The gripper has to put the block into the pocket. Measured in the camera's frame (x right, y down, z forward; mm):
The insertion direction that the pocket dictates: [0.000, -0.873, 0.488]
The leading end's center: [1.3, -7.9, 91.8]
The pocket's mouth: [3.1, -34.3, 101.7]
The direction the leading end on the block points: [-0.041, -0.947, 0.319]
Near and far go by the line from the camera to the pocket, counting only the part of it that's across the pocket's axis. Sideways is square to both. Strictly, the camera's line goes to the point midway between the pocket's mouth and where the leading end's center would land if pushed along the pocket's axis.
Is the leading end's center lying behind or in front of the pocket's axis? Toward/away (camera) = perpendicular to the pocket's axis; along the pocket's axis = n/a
behind

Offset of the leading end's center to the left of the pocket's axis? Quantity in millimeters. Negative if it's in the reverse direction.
+1.9

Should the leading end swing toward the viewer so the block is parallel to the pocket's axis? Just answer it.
no

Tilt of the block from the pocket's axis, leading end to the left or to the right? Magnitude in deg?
left, 2 degrees
